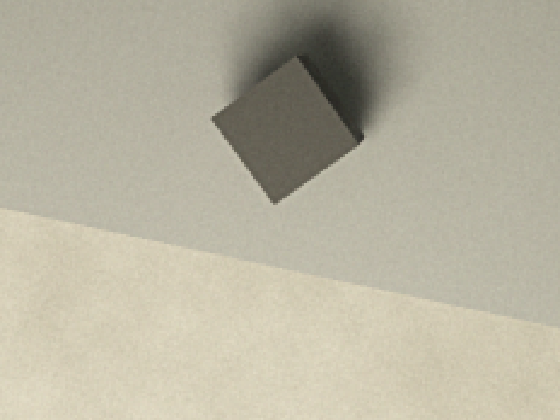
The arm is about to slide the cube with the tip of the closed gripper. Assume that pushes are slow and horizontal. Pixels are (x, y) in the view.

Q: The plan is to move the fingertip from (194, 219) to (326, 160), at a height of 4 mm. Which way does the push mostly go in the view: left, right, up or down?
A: right

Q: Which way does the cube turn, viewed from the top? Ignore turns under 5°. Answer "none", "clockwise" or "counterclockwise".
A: counterclockwise
